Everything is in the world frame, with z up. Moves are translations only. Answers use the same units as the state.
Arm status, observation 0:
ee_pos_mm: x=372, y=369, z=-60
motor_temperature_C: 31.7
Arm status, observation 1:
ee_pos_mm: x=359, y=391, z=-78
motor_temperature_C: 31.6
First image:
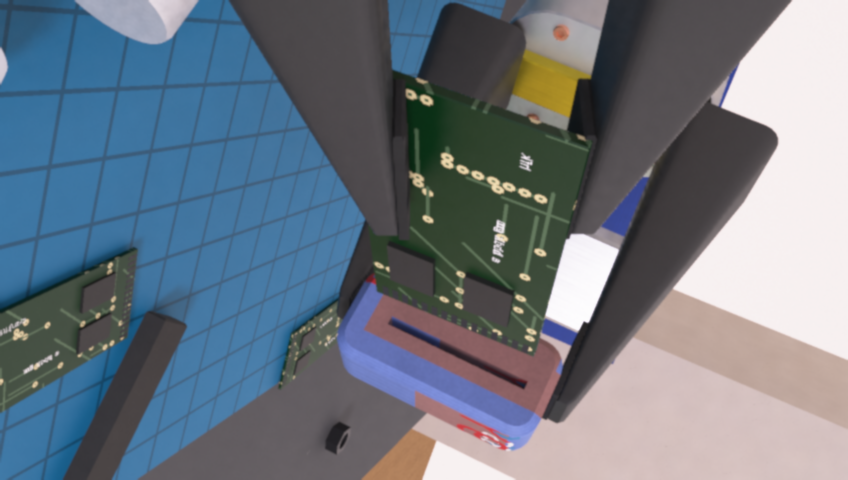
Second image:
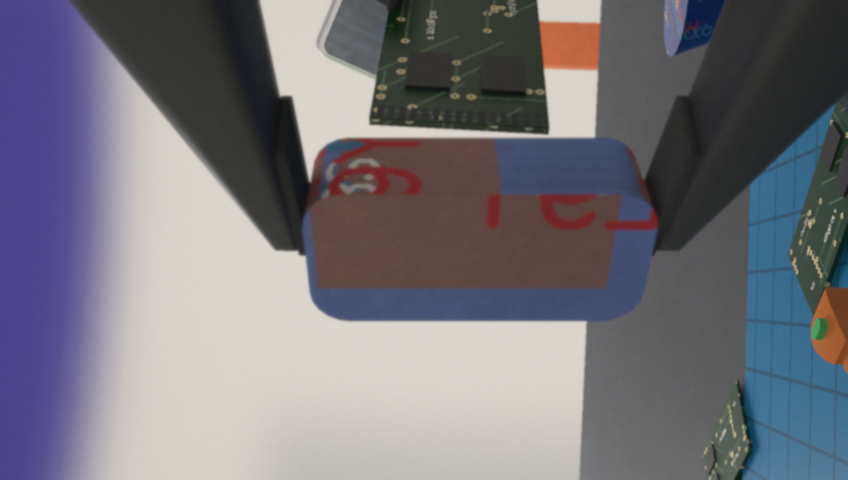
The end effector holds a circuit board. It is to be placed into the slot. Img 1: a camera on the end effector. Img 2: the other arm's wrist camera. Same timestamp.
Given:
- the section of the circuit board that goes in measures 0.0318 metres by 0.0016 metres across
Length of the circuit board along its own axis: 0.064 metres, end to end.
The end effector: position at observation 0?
x=372, y=369, z=-60
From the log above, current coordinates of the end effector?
x=359, y=391, z=-78
